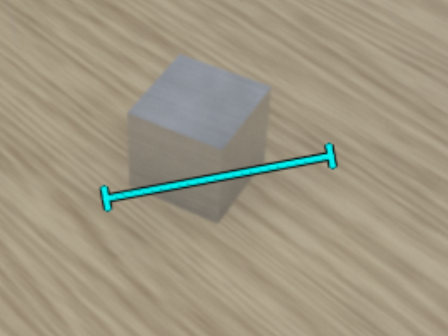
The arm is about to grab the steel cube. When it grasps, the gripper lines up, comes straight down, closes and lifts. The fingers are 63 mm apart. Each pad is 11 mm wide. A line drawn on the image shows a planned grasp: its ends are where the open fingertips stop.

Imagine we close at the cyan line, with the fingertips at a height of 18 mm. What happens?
It slips out as the fingers close.
